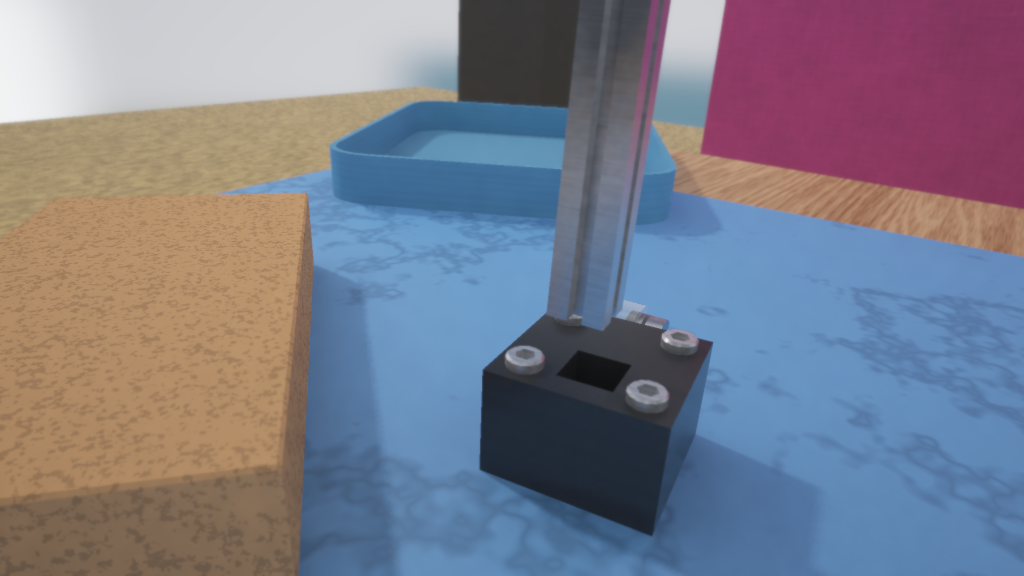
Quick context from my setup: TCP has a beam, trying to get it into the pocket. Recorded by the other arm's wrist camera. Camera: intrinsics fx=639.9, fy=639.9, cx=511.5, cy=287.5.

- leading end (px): (584, 311)
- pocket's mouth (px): (594, 370)
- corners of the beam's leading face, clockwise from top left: (546, 314), (569, 294), (622, 309), (602, 330)
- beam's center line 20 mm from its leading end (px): (600, 197)
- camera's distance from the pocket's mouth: 11.5 cm
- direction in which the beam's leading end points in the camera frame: [-0.08, 0.92, 0.40]
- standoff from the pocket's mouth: 11.0 mm
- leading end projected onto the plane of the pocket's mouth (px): (579, 368)
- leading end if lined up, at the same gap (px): (601, 313)
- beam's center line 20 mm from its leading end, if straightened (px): (596, 197)

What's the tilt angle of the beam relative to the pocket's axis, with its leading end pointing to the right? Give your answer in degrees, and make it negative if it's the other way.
-2

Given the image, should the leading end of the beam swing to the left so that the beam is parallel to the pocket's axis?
no

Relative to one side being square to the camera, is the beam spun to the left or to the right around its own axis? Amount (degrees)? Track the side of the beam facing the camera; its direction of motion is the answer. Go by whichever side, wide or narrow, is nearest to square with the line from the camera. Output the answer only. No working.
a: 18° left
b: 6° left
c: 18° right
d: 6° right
a
